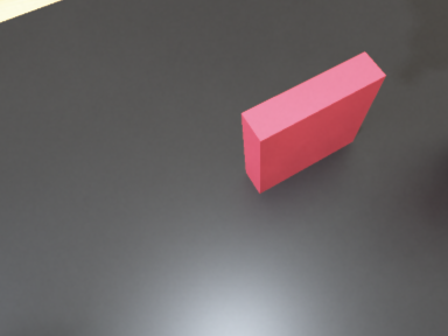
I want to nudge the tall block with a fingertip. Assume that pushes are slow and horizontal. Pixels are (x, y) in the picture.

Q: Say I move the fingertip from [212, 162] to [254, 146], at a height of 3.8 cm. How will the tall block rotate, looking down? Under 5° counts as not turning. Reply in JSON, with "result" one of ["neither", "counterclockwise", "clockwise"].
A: {"result": "neither"}

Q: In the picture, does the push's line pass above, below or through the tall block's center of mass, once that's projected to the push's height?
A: Through it
